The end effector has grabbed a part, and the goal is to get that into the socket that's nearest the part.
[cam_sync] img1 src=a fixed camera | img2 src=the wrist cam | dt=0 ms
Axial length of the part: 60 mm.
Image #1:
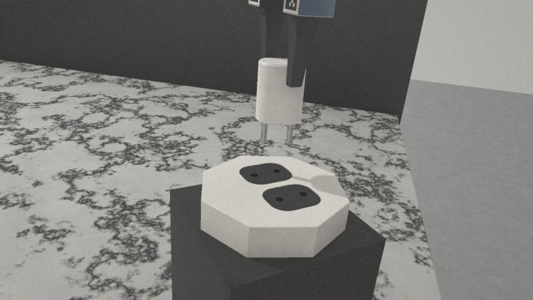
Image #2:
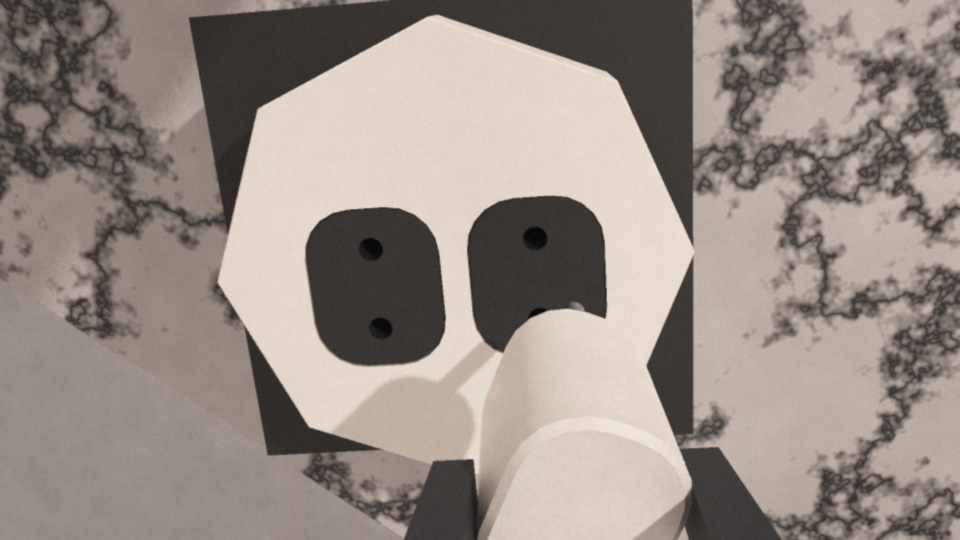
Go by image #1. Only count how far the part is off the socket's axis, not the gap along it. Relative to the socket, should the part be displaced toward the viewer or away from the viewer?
Toward the viewer
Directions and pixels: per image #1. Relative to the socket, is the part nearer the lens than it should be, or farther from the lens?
Farther
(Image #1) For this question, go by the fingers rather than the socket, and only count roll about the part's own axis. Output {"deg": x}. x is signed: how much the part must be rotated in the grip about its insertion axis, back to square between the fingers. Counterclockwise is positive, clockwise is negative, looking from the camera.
{"deg": 25}
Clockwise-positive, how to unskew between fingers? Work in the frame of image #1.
-25°
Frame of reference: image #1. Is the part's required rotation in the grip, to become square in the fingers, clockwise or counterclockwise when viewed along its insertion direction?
Counterclockwise
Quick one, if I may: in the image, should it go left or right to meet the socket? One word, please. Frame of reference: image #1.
left
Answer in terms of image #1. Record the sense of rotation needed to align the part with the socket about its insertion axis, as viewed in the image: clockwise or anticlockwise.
anticlockwise
